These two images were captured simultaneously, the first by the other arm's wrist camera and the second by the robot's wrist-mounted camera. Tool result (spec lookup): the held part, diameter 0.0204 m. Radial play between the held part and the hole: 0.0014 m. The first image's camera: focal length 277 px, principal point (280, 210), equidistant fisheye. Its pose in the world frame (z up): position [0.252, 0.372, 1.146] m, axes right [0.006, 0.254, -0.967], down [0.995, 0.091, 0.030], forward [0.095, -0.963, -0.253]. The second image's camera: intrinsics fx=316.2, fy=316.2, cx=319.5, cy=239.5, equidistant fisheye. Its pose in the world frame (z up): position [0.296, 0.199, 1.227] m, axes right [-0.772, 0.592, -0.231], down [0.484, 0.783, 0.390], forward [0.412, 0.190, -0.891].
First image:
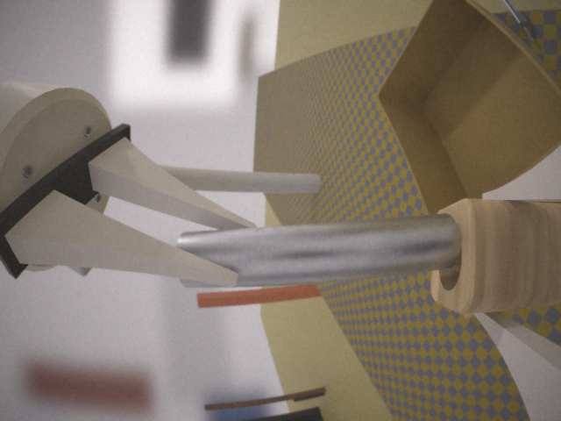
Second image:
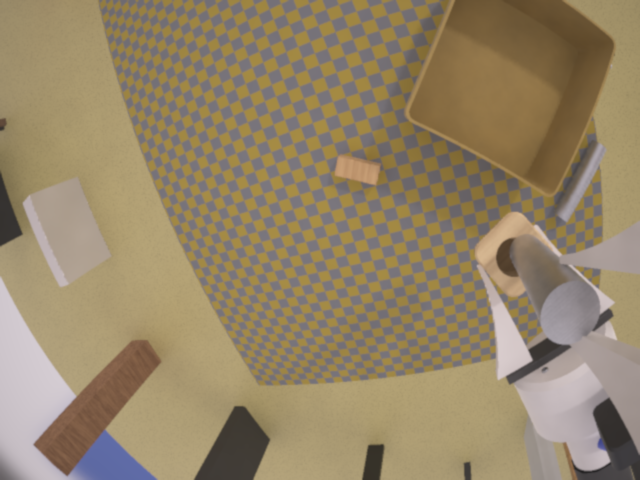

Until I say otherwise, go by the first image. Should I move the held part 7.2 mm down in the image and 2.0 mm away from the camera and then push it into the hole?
No. Tilt the held part's rear end 7 deg up in the image and 7 deg away from the camera, pivoting on its tip. Then make that move, and guide it straight in.
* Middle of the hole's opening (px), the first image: (449, 260)
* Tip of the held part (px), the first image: (446, 240)
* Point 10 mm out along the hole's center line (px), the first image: (425, 260)
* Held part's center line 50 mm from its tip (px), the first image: (313, 253)
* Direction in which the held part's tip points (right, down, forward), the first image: [1.00, -0.07, -0.07]
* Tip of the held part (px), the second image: (526, 251)
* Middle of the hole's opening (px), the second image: (514, 257)
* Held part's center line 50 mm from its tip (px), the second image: (543, 274)
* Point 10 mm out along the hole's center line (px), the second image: (517, 257)
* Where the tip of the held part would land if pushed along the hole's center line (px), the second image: (525, 251)
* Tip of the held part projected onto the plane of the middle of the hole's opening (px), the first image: (451, 240)
